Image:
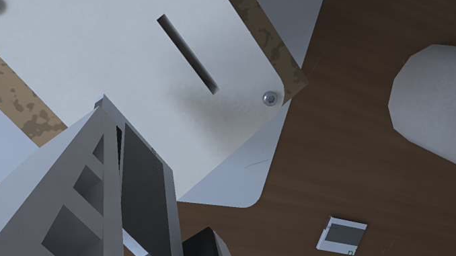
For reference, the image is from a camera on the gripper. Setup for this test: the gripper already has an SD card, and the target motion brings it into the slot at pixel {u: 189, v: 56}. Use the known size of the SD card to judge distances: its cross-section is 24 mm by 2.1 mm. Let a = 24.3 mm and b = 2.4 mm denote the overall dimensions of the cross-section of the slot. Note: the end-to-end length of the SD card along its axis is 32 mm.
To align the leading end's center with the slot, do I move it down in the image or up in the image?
up

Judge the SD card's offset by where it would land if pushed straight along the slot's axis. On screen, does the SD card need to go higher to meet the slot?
Yes

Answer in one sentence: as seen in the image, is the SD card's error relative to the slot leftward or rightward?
Its error is leftward.

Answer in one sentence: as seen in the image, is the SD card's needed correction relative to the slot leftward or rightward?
Its needed correction is rightward.

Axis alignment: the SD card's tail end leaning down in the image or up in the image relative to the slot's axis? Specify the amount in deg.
8° down

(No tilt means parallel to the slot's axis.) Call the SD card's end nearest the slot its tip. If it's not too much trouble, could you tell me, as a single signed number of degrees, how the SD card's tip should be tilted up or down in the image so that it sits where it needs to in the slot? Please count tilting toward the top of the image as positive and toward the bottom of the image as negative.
-8°

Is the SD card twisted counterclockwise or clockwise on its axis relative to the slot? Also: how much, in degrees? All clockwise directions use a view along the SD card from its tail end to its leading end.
0°

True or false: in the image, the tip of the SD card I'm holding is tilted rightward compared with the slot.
True
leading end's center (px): [135, 135]
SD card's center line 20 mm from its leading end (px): [135, 195]
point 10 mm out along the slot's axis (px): [204, 64]
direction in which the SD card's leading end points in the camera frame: [-0.07, -0.38, 0.92]
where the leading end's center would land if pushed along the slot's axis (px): [125, 117]
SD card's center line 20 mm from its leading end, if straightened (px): [160, 178]
